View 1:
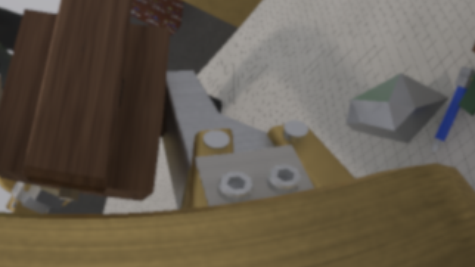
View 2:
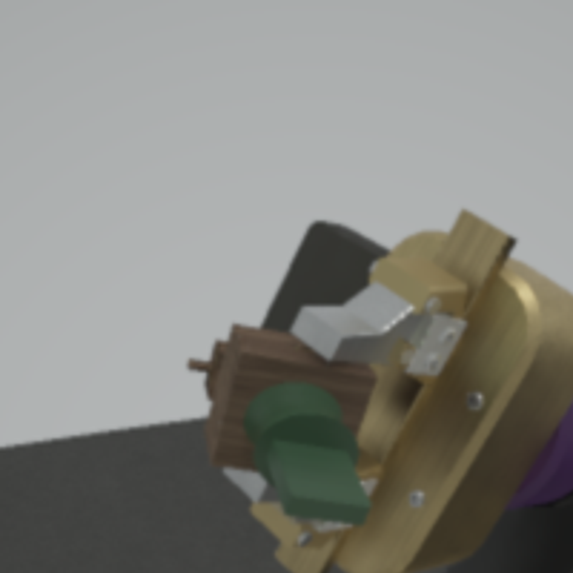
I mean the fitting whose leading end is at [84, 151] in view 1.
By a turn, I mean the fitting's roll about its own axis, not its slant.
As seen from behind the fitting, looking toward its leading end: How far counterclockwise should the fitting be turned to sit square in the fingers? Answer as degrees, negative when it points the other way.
10

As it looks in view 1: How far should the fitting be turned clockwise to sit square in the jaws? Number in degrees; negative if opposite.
-10

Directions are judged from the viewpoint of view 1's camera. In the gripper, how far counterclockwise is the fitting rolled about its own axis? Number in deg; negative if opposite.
-10

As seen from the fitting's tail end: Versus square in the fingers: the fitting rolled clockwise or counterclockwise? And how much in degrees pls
10 degrees clockwise
